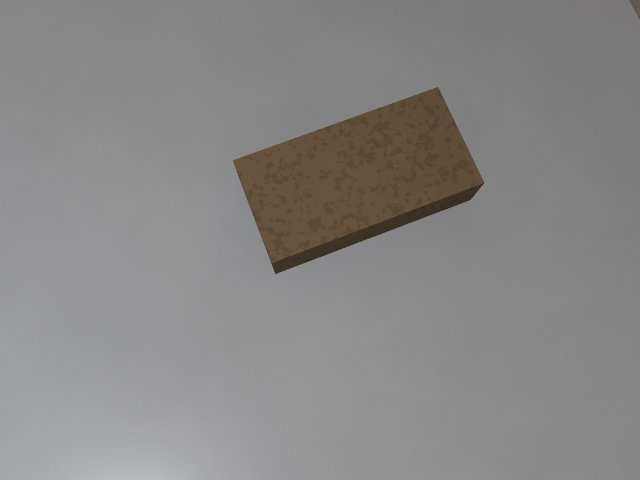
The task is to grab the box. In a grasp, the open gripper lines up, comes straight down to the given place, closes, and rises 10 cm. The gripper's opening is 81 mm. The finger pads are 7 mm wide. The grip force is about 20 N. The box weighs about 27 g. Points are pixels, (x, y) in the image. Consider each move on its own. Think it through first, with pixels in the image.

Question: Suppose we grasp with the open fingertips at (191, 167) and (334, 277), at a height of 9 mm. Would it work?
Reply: Way in: clear.
The fingers overlap it by 14 mm from their tips.
They meet a corner or a slope.
That's too steep for friction to hold.
Answer: No

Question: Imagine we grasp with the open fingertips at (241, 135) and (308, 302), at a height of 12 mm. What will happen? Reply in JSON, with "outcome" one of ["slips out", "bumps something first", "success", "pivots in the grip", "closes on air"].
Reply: Way in: clear.
The fingers overlap it by 11 mm from their tips.
Width at the pads: 47 mm
Once gripped, the pads press on it head-on.
Weight: about 27 g
Center of mass: (356, 180), 39 mm horizontally from the middle of where it's gripped
The pads can hold that.
Answer: {"outcome": "success"}

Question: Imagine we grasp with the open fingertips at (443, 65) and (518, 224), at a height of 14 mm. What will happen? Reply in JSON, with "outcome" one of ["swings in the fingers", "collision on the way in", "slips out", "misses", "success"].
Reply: Way in: clear.
Between the pads: nothing. They close 6 mm to the side of it.
Answer: {"outcome": "misses"}

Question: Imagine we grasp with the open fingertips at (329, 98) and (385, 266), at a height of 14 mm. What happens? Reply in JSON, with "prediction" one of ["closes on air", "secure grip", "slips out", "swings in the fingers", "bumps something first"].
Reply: Way in: clear.
The fingers overlap it by 9 mm from their tips.
Width at the pads: 48 mm
Once gripped, the pads press on it about 5° from head-on.
Weight: about 27 g
Center of mass: (356, 180), 1 mm horizontally from the middle of where it's gripped
The pads can hold that.
Answer: {"prediction": "secure grip"}

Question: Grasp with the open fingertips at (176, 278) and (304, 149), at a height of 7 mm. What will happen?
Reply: Way in: a finger hits the box at (304, 134).
Answer: A finger hits the box on the way in.

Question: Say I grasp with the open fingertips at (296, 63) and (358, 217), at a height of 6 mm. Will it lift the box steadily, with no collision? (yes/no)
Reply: Way in: a finger hits the box at (367, 203).
Answer: no

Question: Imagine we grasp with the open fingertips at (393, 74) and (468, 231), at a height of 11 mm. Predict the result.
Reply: Way in: clear.
The fingers overlap it by 12 mm from their tips.
Width at the pads: 47 mm
Once gripped, the pads press on it head-on.
Weight: about 27 g
Center of mass: (356, 180), 36 mm horizontally from the middle of where it's gripped
The pads can hold that.
Answer: It's held firmly, and lifts cleanly.

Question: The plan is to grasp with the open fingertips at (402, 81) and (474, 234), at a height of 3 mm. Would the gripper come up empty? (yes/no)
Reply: Way in: clear.
The fingers overlap it by 21 mm from their tips.
Width at the pads: 47 mm
Once gripped, the pads press on it head-on.
Weight: about 27 g
Center of mass: (356, 180), 42 mm horizontally from the middle of where it's gripped
The pads can hold that.
Answer: no
